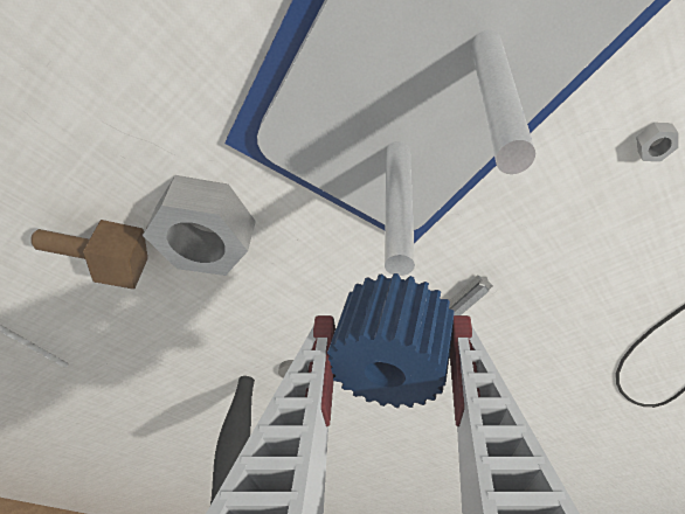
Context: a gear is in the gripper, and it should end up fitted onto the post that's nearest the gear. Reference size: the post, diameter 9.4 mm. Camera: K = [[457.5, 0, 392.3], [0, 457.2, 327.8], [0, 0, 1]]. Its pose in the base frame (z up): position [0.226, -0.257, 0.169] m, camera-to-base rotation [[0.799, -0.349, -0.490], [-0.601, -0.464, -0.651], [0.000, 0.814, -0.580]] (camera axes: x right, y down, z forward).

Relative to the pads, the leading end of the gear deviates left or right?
Right

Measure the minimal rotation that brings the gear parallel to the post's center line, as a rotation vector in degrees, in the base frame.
[10, 6, 0]

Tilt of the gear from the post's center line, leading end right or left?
Right

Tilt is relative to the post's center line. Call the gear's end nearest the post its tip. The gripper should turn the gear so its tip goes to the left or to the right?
So the tip goes to the left.

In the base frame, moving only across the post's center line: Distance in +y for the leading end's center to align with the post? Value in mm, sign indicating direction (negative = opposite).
1.3

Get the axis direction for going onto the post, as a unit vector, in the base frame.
[0.00, 0.00, -1.00]

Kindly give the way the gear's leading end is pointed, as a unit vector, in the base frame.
[0.10, -0.18, -0.98]

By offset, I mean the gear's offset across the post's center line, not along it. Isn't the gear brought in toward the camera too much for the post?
No

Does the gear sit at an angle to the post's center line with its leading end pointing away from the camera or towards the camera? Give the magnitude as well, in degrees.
Away, 5.0°

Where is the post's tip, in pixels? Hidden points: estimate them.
(399, 265)

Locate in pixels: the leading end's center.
(399, 314)

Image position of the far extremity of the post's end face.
(399, 275)

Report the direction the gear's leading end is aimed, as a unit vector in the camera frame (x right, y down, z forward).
[0.19, -0.75, 0.64]

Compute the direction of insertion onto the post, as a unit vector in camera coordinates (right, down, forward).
[0.00, -0.81, 0.58]

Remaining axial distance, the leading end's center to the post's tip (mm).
17.6 mm

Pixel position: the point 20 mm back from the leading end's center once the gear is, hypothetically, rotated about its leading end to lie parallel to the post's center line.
(400, 374)

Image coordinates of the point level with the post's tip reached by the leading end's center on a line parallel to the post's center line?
(399, 269)

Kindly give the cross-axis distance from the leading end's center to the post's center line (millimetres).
1.7 mm
